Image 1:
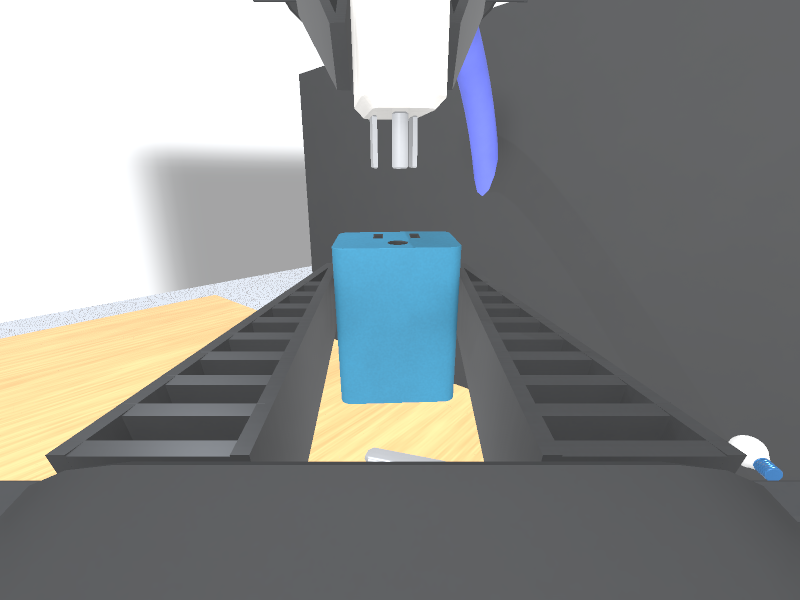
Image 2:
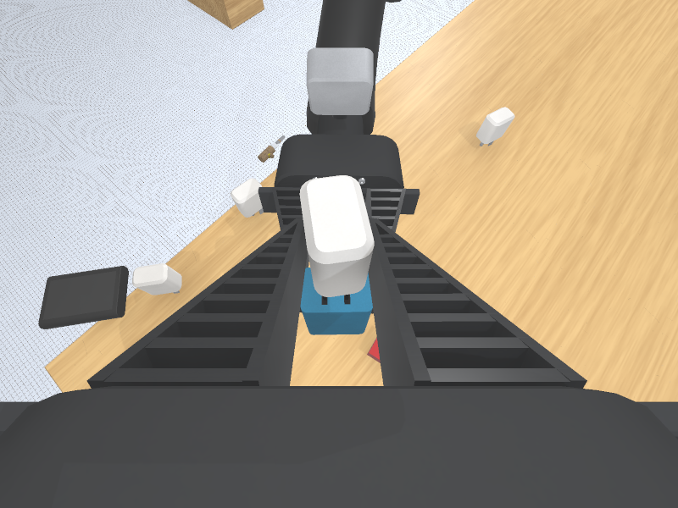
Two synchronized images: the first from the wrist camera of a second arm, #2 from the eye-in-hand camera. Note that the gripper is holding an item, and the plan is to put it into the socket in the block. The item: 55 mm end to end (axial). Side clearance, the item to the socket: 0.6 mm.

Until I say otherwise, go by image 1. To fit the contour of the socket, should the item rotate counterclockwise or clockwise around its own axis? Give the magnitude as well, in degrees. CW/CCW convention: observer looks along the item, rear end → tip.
8 deg clockwise
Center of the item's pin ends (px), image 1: (396, 168)
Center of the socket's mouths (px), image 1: (397, 239)
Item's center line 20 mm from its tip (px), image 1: (396, 96)
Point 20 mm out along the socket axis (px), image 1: (396, 176)
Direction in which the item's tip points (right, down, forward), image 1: [0.01, 0.94, 0.34]
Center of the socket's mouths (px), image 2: (335, 288)
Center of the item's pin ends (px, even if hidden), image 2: (335, 273)
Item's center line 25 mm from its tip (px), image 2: (335, 250)
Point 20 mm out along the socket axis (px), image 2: (335, 275)
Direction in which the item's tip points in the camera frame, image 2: [0.00, 0.46, 0.89]
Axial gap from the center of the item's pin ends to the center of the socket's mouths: 22 mm
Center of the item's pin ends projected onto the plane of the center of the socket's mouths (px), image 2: (335, 288)
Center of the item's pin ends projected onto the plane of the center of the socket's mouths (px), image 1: (396, 239)
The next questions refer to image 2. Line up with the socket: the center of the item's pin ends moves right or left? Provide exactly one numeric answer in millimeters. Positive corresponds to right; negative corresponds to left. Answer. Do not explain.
0
